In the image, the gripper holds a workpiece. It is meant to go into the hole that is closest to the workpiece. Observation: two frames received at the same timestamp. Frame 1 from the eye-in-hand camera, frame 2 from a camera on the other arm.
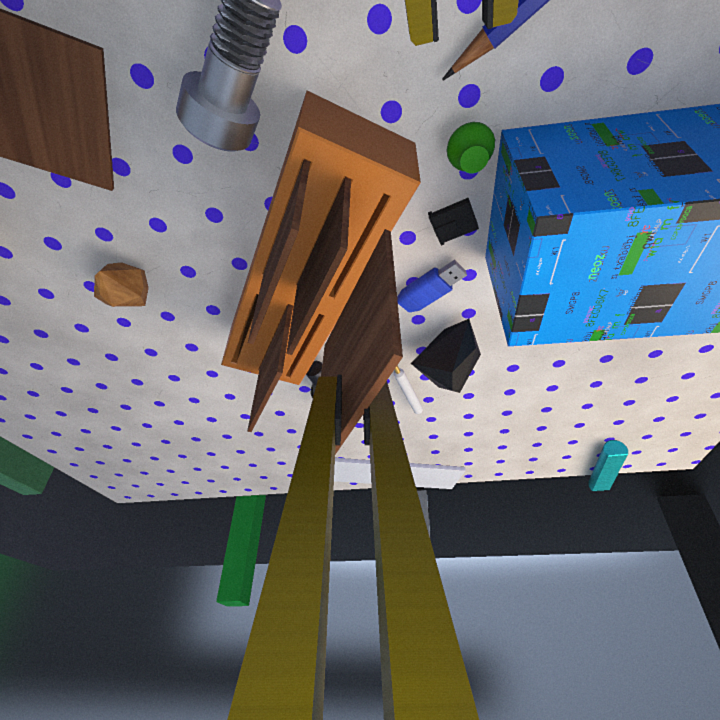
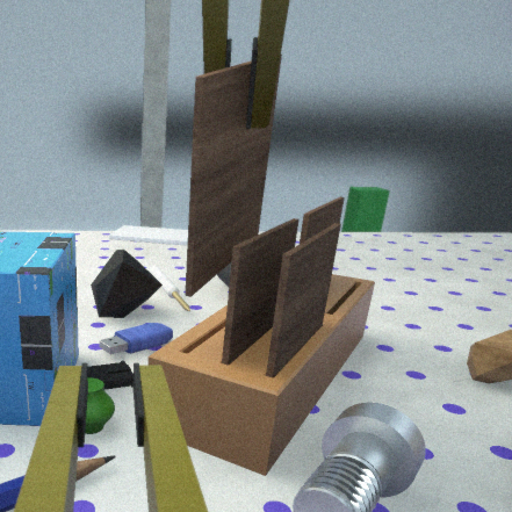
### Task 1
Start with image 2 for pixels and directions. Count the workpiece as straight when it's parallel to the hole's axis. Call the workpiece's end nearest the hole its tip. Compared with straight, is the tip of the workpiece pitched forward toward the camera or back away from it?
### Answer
The tip is pitched back away from the camera.

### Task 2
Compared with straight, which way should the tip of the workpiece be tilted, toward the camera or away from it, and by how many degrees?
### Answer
Toward the camera, 10.5°

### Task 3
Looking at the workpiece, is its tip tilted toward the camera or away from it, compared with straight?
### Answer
away

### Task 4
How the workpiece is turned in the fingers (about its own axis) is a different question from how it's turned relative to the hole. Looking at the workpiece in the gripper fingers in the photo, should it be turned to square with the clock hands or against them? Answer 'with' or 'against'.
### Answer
against

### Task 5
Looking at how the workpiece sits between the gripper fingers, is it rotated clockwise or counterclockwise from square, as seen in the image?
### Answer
Clockwise

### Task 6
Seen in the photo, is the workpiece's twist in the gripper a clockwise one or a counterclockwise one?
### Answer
It's a clockwise twist.
